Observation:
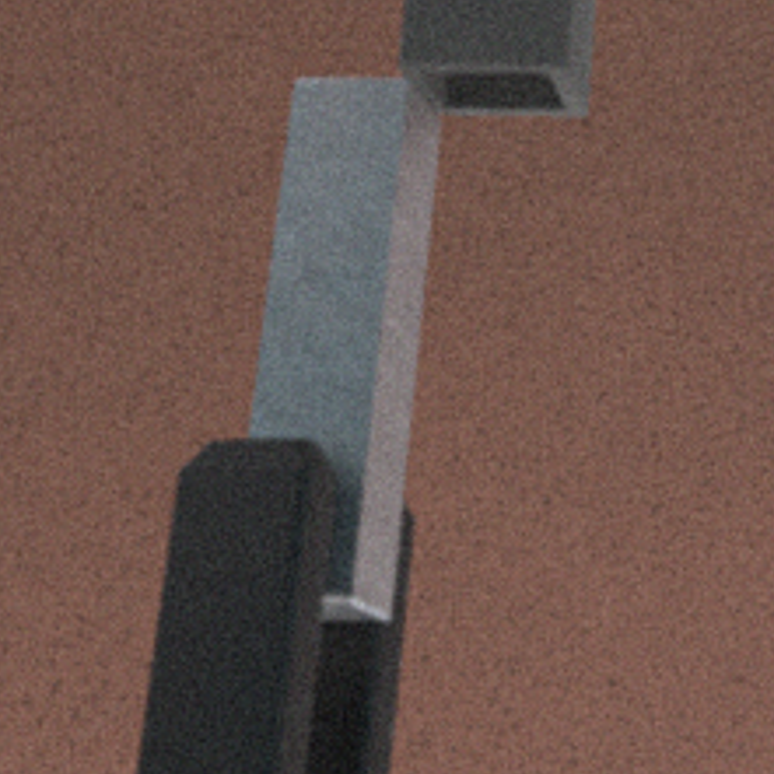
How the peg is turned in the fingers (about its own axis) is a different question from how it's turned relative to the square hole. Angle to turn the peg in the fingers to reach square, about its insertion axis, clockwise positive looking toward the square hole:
-6°
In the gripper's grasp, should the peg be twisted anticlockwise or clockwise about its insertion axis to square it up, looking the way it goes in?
Anticlockwise
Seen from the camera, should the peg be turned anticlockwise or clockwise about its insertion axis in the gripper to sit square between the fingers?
Anticlockwise
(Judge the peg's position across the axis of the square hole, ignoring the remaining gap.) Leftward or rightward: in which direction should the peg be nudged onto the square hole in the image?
Rightward
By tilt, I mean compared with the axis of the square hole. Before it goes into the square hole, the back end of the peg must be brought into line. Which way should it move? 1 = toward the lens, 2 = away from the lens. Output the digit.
2
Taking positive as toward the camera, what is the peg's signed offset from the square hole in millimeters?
-2.5 mm
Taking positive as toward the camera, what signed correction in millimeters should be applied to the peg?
+2.5 mm
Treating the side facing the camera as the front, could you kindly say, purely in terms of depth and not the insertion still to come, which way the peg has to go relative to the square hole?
Toward the front
